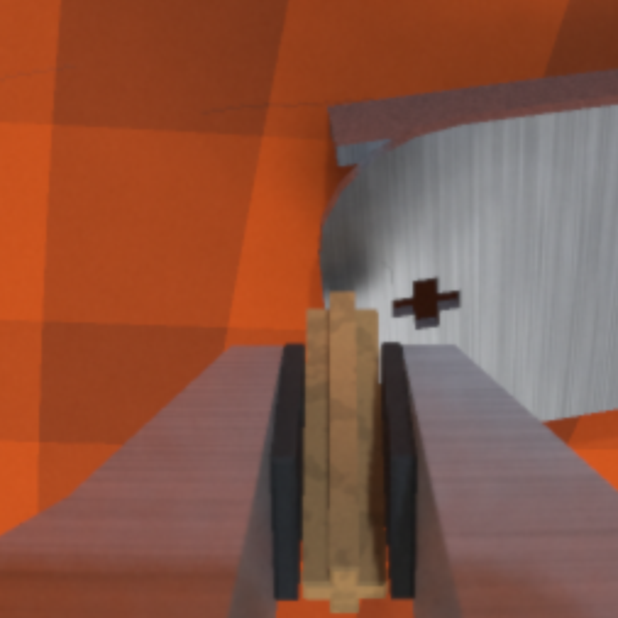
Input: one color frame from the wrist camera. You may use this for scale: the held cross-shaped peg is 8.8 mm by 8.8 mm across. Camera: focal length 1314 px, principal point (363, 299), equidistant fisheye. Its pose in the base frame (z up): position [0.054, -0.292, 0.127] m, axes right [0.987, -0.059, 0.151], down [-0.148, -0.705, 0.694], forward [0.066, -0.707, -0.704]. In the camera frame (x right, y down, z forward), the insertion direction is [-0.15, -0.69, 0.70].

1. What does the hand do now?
Swing the held cross-shaped peg's rear end 7.6° to the right, pivoting on its tip. Turn it 3.8° anticlockwise, as seen from its rear end. Shift the held cross-shaped peg 10.7 mm to the right and 4.2 mm further from the camera. Then push it straight in.
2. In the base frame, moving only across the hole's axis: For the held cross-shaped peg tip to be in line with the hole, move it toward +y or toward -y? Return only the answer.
-y
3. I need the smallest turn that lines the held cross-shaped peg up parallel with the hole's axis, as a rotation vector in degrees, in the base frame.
[1, 8, 0]
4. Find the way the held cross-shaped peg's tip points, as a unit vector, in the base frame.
[0.13, -0.02, -0.99]
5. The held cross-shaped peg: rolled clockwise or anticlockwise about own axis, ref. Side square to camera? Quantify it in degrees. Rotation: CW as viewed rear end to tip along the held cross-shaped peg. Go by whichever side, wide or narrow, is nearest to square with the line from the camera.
0.0°
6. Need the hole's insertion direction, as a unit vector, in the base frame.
[0.00, 0.00, -1.00]
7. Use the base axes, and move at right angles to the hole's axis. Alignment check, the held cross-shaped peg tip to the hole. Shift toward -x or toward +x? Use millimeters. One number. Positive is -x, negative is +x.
-11.1
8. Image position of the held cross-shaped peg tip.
(342, 315)
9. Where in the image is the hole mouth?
(426, 304)
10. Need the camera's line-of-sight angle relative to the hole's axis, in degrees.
46.1
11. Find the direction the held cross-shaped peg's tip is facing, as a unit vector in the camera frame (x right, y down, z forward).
[-0.02, -0.69, 0.72]
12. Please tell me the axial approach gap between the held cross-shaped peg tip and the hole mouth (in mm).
2.7
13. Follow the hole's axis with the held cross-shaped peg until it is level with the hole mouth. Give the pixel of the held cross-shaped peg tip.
(339, 300)
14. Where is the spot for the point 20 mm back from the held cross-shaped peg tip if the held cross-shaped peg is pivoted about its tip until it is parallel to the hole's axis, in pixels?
(367, 438)
